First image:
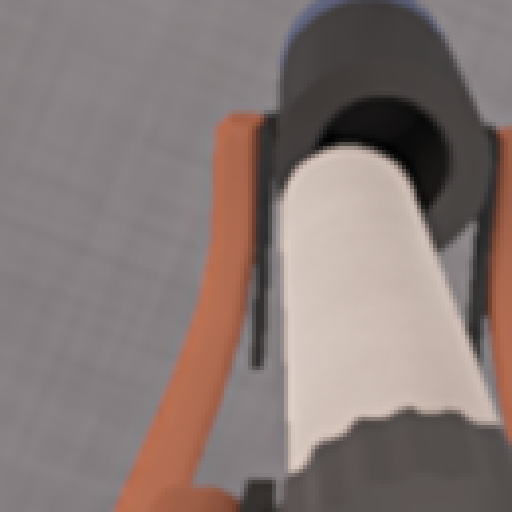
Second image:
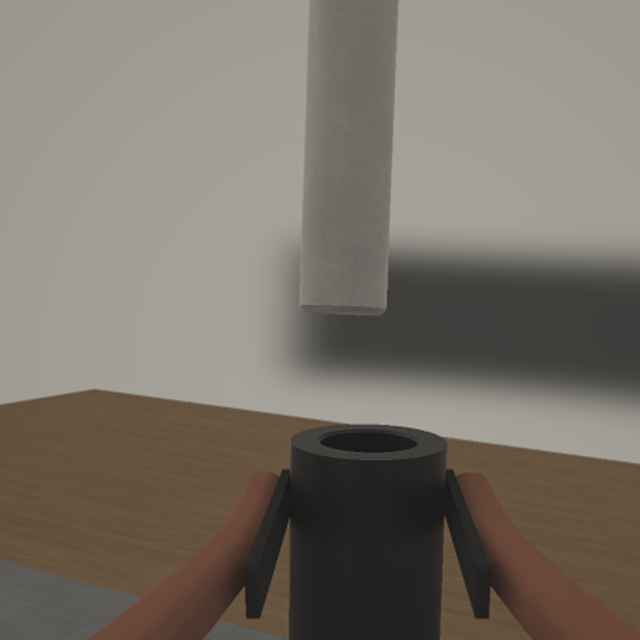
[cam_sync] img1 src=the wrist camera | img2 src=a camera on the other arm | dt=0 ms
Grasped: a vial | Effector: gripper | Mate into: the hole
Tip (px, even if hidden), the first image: x=347, y=211
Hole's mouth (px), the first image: x=383, y=164
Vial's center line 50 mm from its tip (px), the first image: x=372, y=332
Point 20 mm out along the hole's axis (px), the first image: x=390, y=205
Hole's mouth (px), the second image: x=368, y=439
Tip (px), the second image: x=342, y=313
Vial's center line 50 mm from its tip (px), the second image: x=352, y=38
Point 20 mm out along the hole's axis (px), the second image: x=371, y=335
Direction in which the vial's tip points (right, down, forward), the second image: [-0.04, 1.00, 0.05]
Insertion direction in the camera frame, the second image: [-0.02, 0.99, 0.11]
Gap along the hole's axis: 24.0 mm
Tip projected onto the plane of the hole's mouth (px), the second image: x=340, y=439
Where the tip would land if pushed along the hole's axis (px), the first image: x=343, y=162
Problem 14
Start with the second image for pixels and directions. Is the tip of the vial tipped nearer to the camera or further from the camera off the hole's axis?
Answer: Nearer
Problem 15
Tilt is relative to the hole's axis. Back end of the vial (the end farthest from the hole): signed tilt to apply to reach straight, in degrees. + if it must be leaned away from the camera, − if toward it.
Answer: -3°
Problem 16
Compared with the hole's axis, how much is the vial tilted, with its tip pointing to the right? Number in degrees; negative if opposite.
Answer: -1
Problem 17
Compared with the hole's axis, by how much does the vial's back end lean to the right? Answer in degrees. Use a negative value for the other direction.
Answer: +1
